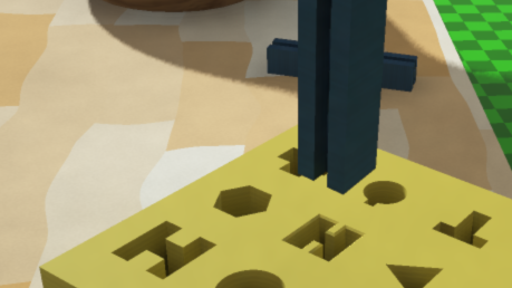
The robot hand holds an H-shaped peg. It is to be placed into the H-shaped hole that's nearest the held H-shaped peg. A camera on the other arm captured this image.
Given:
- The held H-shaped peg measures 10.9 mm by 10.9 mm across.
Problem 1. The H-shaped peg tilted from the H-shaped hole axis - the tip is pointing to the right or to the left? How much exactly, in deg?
0.7 deg left
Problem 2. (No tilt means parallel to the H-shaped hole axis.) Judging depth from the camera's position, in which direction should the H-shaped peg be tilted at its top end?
Away from the camera's position
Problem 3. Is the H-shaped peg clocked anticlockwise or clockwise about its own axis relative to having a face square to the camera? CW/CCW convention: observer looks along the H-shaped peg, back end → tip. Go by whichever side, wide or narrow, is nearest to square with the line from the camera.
clockwise
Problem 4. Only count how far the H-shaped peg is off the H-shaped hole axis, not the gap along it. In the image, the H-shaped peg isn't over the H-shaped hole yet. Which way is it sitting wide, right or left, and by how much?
Right, 2 mm
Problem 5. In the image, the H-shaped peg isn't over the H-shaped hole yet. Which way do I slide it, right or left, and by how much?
Left, 2 mm
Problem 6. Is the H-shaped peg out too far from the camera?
No
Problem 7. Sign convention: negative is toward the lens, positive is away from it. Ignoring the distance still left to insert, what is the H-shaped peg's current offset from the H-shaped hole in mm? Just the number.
-2
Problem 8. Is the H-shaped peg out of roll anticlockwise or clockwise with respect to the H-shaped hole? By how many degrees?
1.1 deg anticlockwise
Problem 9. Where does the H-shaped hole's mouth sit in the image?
(324, 236)
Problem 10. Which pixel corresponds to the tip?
(337, 172)
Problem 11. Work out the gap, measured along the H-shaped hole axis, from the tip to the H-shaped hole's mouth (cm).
1.7
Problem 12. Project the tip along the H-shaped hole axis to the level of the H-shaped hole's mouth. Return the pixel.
(335, 242)
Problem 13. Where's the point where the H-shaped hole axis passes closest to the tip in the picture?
(324, 166)
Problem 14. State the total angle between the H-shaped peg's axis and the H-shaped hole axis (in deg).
5.9
